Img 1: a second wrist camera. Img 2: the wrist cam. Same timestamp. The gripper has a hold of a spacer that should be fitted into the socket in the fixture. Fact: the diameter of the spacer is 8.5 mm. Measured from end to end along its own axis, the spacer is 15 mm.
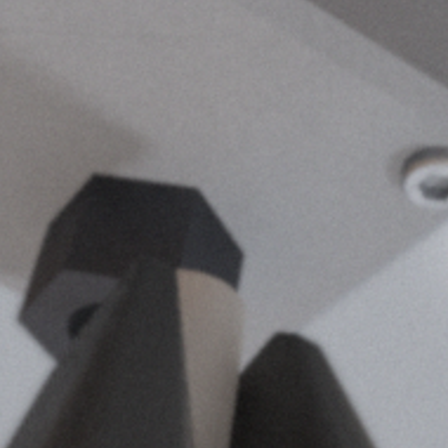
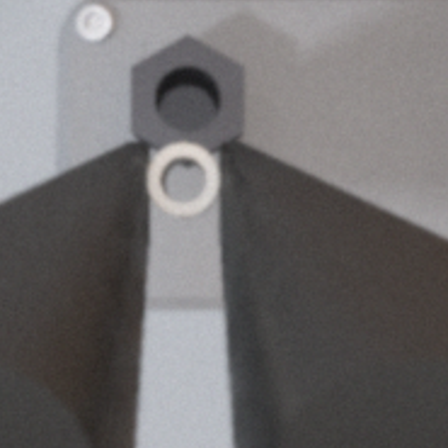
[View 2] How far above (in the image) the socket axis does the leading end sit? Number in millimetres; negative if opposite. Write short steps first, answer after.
Leading end at (186, 184), socket at (187, 98)
Gap along the axis ≈ 3.4 mm
Pushed straight in, it lands at (186, 185)
Its miss has a component of 86.2 px down in the image
Scale that way ≈ 7.67 px/mm
Offset = 86.2 / 7.67 = 11.2 mm
So: -11.2
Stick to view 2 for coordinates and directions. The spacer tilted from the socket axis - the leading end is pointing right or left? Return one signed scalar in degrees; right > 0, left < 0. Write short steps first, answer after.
Leading end at (186, 184)
10 mm back along its center line: (184, 181)
If it were straight, that would be at (186, 181)
The difference has a component of 2.1 px left
At about 8.37 px/mm, that's 2.1 / 8.37 = 0.3 mm
Its tail end leans asin(0.3 / 10) = 2° that way, so its leading end points right
So: +2
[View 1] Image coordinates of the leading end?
(187, 308)
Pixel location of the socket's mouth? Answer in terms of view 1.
(120, 336)
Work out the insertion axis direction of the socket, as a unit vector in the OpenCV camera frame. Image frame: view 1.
[0.17, -0.71, 0.68]
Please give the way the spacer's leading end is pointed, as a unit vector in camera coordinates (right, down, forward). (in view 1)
[0.15, -0.72, 0.67]
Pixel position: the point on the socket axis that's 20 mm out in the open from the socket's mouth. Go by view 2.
(188, 80)
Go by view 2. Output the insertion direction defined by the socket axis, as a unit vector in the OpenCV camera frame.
[0.00, 0.10, 1.00]
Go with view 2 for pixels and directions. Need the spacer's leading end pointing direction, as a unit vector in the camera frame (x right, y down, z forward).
[0.02, 0.09, 1.00]
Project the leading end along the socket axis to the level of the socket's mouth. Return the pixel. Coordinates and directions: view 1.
(195, 271)
